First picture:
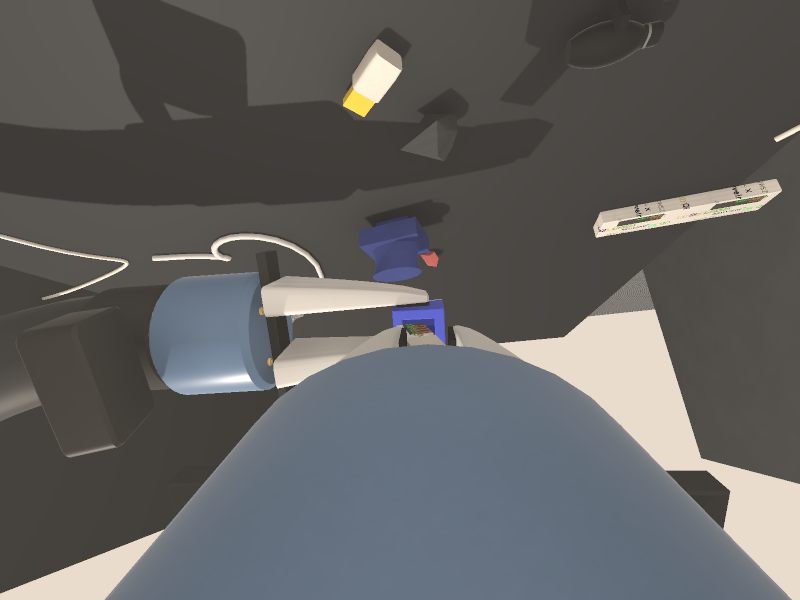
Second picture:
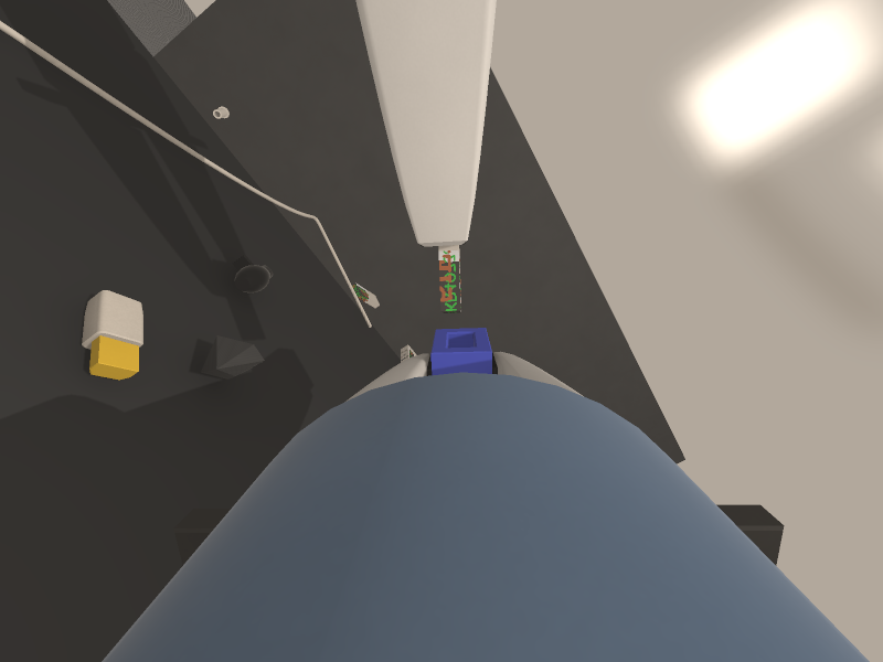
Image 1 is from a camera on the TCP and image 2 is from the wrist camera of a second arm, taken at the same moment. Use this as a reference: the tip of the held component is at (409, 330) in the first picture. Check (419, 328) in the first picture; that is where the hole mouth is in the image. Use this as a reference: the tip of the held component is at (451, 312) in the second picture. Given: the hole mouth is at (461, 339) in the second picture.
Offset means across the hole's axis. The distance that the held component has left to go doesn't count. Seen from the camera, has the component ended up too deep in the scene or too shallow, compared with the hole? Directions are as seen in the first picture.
Too shallow

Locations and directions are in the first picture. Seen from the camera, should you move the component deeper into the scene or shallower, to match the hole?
Deeper
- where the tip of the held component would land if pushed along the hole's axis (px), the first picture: (410, 323)
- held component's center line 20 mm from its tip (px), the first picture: (418, 341)
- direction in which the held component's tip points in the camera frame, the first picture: [-0.22, -0.19, 0.96]
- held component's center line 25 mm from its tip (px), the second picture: (449, 250)

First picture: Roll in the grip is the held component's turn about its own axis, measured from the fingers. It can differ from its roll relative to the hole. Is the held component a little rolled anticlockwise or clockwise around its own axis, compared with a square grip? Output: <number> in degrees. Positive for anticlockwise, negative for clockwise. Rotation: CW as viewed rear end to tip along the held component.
0.1
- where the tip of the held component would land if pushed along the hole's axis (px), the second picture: (453, 343)
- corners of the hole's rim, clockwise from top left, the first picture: (402, 320), (434, 318), (435, 335), (404, 337)
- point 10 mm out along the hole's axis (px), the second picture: (460, 316)
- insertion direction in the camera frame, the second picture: [0.04, 0.96, 0.28]
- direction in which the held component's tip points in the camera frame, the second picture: [0.04, 1.00, 0.00]

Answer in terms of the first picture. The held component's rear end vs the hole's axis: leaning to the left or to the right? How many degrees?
right, 16.3 degrees

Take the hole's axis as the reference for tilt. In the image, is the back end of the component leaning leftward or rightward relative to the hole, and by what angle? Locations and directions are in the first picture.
Rightward, 16.3°

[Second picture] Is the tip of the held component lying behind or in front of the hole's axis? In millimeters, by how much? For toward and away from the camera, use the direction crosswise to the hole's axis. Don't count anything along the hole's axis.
in front, 5.1 mm

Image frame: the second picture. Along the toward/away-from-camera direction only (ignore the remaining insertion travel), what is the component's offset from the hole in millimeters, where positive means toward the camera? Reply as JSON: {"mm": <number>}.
{"mm": 5.1}

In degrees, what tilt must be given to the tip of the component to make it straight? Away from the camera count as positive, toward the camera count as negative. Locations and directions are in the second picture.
+16.5°
